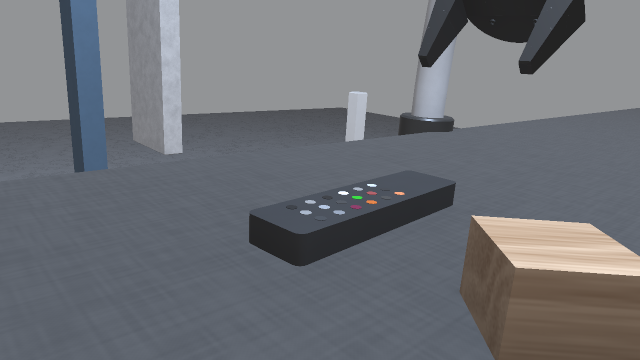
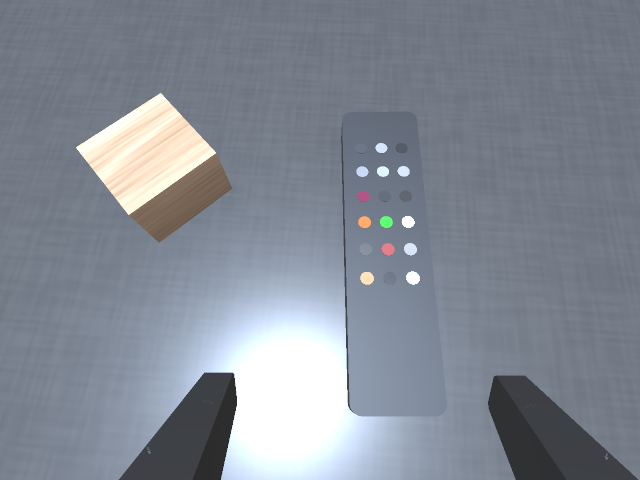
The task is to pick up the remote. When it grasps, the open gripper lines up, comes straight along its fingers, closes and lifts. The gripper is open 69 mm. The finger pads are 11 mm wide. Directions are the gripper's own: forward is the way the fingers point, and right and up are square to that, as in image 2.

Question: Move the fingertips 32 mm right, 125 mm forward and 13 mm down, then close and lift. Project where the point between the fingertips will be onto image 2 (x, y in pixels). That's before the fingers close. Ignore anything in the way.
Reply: [400, 242]

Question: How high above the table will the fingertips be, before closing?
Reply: 9 mm

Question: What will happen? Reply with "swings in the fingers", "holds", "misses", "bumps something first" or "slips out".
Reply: holds

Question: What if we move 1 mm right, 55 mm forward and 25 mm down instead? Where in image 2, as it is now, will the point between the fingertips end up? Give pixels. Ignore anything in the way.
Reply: [352, 336]

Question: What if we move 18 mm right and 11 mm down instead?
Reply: [424, 417]
